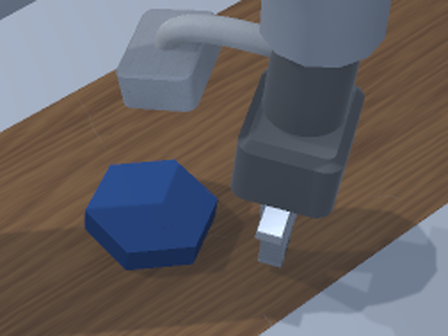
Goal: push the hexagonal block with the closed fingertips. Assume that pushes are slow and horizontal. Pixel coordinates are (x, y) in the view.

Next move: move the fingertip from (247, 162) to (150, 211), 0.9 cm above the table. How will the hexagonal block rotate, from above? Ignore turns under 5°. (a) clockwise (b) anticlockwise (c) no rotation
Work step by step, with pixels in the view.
In the view, it goes mostly left.
The center of mass is at (151, 213).
The push's line passes through the center of mass.
Pushing left, through the center of mass, slides it with almost no turn.
Answer: c
